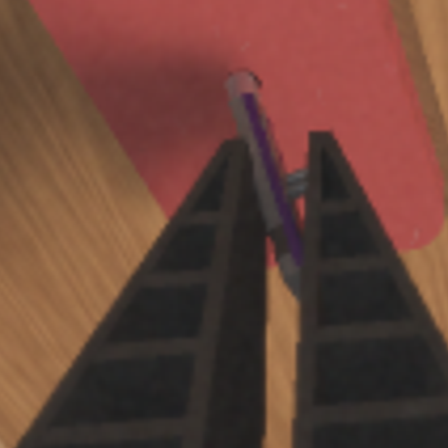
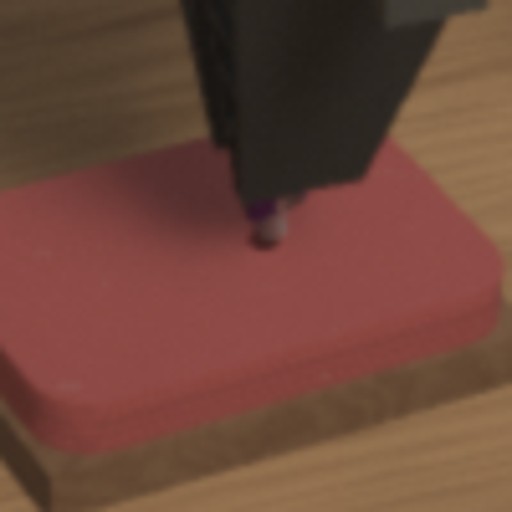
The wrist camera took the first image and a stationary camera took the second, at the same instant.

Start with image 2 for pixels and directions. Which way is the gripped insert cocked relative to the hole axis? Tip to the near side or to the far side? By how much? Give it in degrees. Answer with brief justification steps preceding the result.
If it were straight, the gripped insert would be seen about 54° from end-on
It's seen about 32° from end-on
Its rear end leans 54 - 32 = 22° to the near side, so its tip points to the far side
Answer: Far side, 22 deg

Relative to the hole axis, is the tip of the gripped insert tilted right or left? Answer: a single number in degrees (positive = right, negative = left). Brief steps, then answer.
Tip at (271, 228)
10 mm back along its center line: (274, 188)
If it were straight, that would be at (274, 167)
The difference has a component of 1.0 px right
At about 7.46 px/mm, that's 1.0 / 7.46 = 0.1 mm
Its rear end leans asin(0.1 / 10) = 1° that way, so its tip points left
Answer: -1
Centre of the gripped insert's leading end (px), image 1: (240, 82)
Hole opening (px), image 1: (244, 82)
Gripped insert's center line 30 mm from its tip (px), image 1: (290, 240)
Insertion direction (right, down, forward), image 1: [0.06, -0.71, 0.70]
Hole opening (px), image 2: (262, 239)
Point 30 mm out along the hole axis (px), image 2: (271, 55)
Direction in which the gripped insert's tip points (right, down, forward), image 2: [0.00, 0.61, 0.80]
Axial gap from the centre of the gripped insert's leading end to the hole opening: 1.6 mm
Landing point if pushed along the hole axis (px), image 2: (271, 237)
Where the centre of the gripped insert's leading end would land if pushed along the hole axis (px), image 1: (242, 75)
